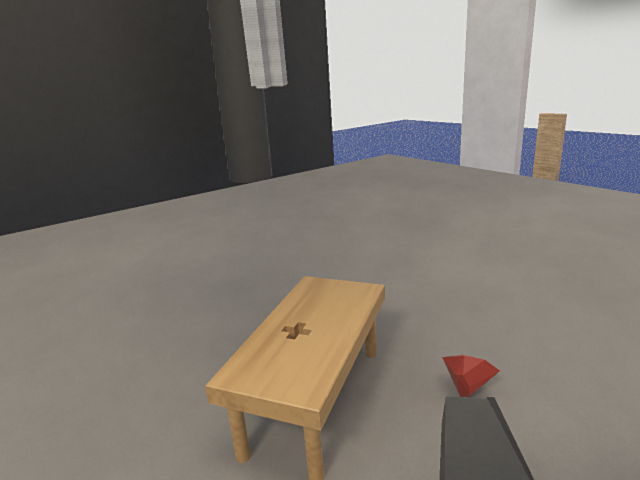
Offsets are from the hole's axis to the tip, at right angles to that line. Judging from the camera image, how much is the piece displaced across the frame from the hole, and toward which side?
0.7 mm toward the left
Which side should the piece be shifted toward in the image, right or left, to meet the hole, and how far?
Right, 0.7 mm
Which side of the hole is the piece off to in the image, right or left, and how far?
Left, 0.7 mm
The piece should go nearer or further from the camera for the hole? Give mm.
Further, 1.2 mm.
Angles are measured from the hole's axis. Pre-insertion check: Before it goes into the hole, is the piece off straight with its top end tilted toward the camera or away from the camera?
Its top end is tilted 6° toward the camera.
